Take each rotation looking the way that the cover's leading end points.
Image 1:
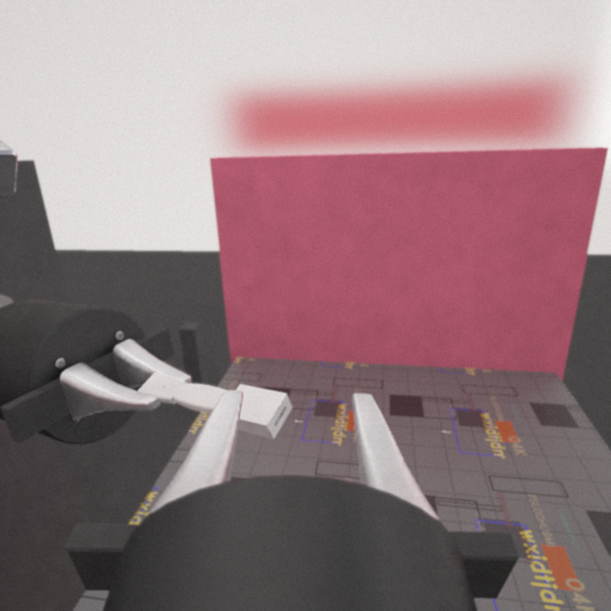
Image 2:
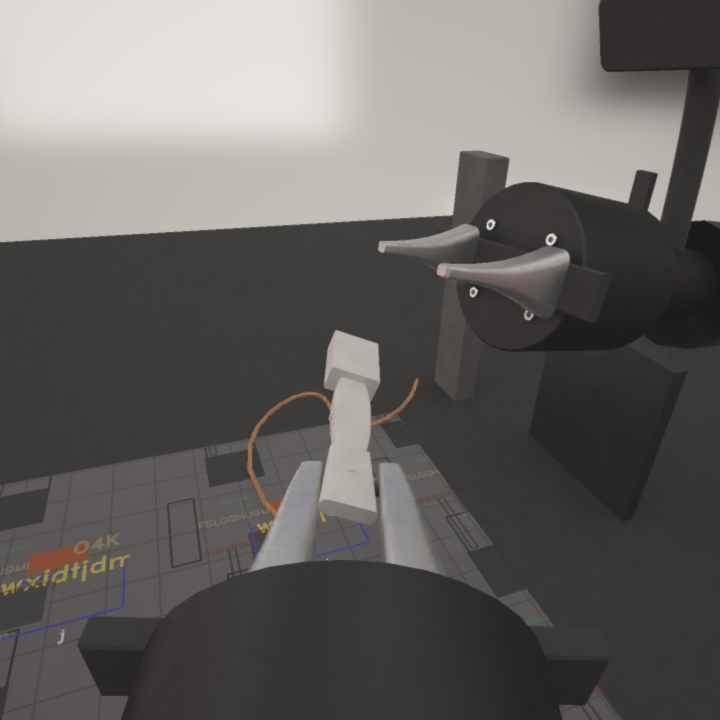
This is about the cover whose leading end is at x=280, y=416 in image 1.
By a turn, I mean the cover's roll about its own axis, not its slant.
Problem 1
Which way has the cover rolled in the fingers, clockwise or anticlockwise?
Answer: clockwise

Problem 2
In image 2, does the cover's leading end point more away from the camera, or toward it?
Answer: away

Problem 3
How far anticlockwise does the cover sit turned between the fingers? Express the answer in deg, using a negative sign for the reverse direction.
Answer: -19

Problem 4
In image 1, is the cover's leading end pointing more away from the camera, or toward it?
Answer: toward
